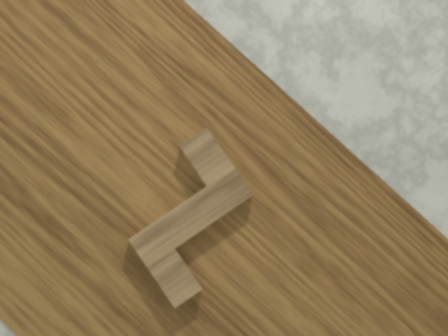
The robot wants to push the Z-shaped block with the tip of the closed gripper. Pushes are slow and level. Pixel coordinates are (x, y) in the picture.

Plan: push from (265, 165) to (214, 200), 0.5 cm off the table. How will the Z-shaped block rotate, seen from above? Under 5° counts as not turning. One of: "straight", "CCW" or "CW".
straight

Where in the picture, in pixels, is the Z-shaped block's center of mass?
(190, 217)

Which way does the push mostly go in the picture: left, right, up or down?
left
